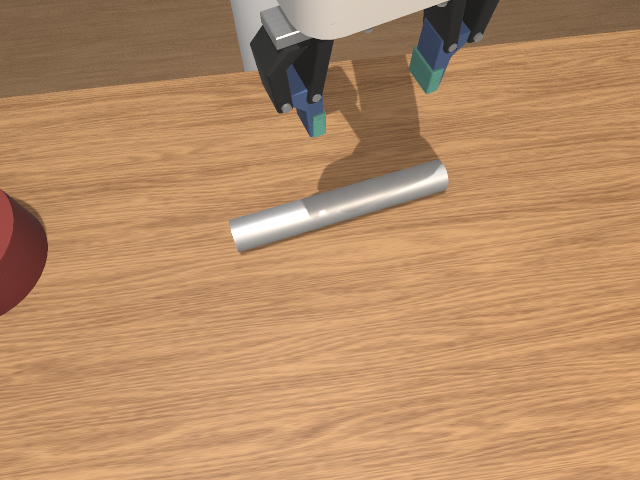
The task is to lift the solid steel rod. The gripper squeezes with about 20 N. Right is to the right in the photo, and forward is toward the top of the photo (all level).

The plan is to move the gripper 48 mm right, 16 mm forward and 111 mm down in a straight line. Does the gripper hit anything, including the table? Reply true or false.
false
